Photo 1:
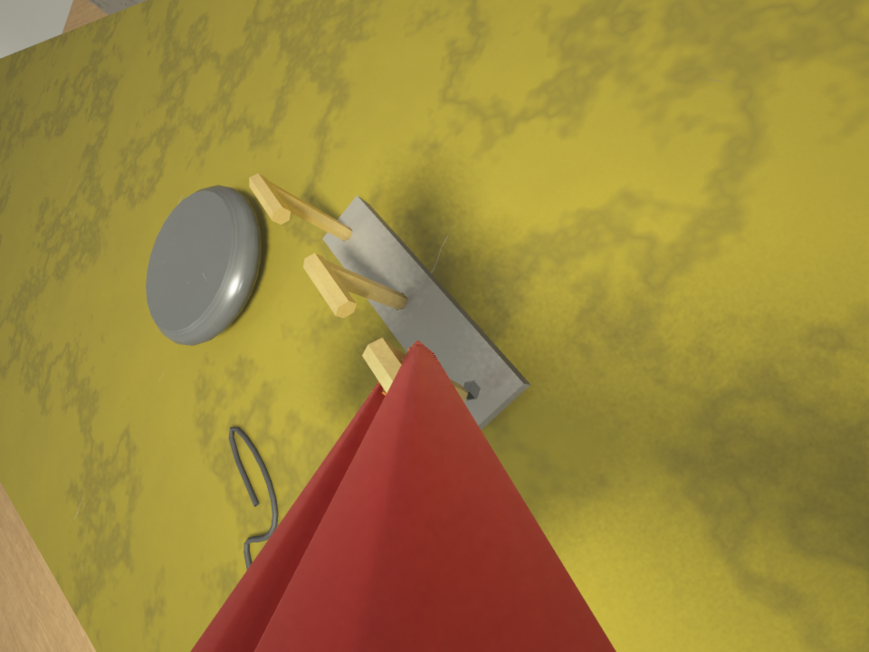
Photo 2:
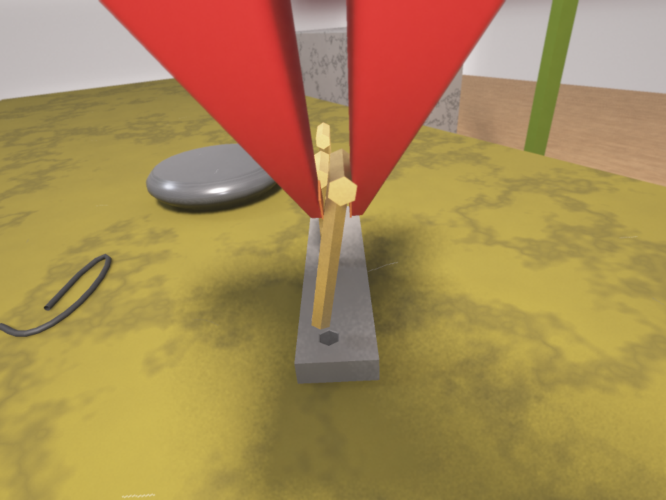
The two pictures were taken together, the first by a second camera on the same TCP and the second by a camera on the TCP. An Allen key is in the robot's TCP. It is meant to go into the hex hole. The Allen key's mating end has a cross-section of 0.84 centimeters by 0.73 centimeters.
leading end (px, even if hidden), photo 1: [458, 395]
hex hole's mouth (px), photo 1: [470, 390]
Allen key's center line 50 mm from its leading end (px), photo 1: [408, 371]
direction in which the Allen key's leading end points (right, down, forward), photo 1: [0.36, 0.30, 0.88]
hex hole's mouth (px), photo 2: [328, 337]
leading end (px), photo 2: [320, 323]
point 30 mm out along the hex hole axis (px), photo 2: [323, 278]
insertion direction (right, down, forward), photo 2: [0.07, 0.86, 0.51]
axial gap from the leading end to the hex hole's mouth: 8 mm
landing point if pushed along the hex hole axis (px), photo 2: [322, 338]
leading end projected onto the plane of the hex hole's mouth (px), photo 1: [466, 395]
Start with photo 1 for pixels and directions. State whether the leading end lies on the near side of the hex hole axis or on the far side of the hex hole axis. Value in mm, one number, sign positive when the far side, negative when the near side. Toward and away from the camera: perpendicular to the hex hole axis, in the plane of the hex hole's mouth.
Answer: 2
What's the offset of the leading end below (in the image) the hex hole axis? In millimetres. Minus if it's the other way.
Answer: 2
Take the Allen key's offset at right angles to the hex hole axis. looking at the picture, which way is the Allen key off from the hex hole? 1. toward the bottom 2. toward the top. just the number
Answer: 1
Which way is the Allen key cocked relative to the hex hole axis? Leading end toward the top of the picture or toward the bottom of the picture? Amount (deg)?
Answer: down, 8°
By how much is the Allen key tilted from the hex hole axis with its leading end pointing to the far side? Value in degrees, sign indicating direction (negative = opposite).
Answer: 7
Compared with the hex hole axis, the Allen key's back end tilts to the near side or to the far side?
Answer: near side
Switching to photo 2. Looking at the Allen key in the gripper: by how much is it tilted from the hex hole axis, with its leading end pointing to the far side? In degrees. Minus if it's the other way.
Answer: 0
